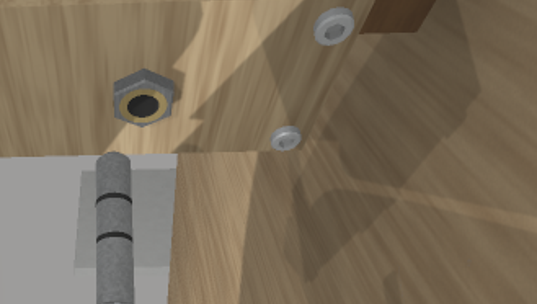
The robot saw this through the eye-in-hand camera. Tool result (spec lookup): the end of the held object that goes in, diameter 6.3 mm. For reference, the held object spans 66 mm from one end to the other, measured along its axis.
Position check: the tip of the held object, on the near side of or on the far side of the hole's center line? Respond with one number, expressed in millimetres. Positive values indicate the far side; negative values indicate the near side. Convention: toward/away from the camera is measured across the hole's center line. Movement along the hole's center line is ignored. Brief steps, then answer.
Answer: Tip at x=113, y=159, hole at x=143, y=106
Gap along the axis ≈ 19.0 mm
Pushed straight in, it lands at x=112, y=75
Its miss has a component of 32.5 px to the near side
Scale that way ≈ 3.69 px/mm
Offset = 32.5 / 3.69 = 8.8 mm
Answer: -8.8
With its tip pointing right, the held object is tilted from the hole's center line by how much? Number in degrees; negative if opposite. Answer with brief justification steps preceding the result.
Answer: Tip at x=113, y=159
20 mm back along its center line: x=114, y=259
If it were straight, that would be at x=114, y=258
The difference has a component of 0.4 px right
At about 5.87 px/mm, that's 0.4 / 5.87 = 0.1 mm
Its rear end leans asin(0.1 / 20) = 0° that way
Answer: 0
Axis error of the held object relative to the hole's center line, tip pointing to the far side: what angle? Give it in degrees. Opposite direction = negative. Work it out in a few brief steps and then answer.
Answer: If it were straight, the held object would be seen about 54° from end-on
It's seen about 54° from end-on
Its rear end leans 54 - 54 = 0°
Answer: 0
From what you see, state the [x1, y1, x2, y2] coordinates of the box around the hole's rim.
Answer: [127, 94, 159, 117]
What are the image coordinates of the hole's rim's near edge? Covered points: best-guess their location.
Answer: x=143, y=94
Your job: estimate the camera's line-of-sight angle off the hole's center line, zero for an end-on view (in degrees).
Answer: 49 degrees
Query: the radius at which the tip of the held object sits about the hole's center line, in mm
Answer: 10.7 mm
